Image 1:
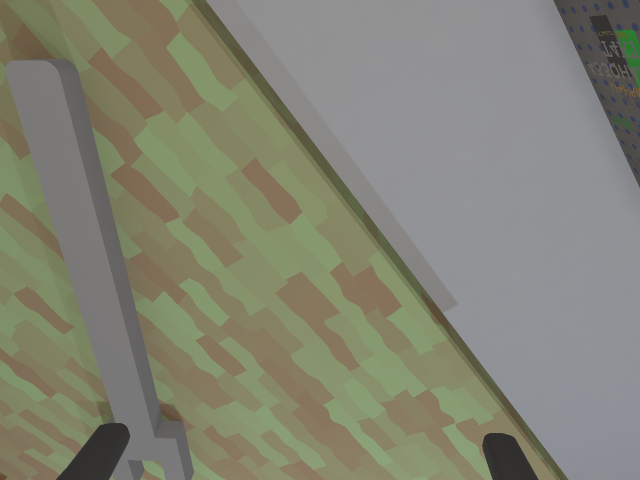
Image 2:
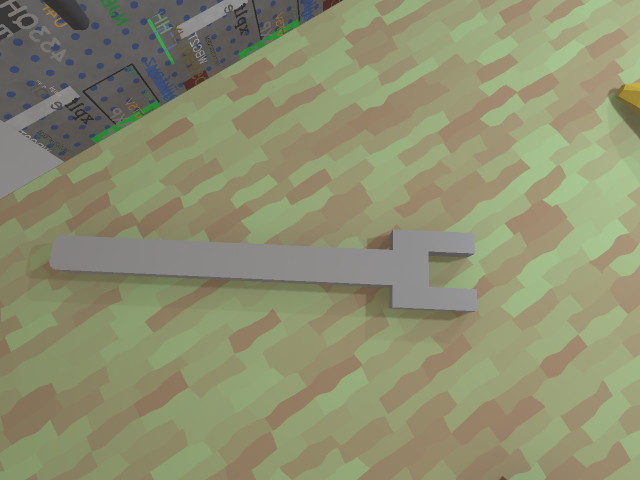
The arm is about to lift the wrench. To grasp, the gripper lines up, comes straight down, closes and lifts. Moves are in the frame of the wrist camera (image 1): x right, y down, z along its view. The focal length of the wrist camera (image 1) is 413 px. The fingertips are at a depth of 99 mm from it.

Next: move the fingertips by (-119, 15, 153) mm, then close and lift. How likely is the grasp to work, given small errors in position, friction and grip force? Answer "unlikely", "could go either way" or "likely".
likely
